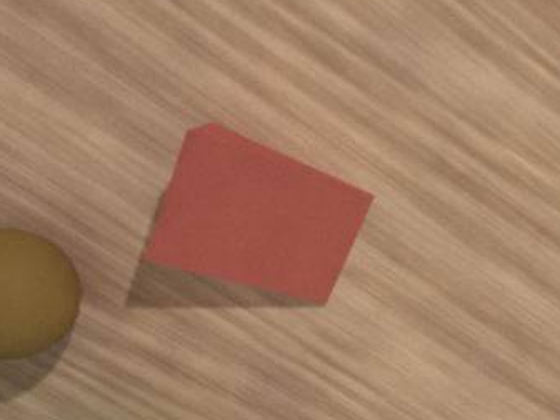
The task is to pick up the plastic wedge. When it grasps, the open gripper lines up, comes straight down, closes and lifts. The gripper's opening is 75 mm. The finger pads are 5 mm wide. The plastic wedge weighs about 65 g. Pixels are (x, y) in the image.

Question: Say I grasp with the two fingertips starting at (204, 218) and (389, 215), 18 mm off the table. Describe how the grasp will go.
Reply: A finger hits the plastic wedge on the way in.
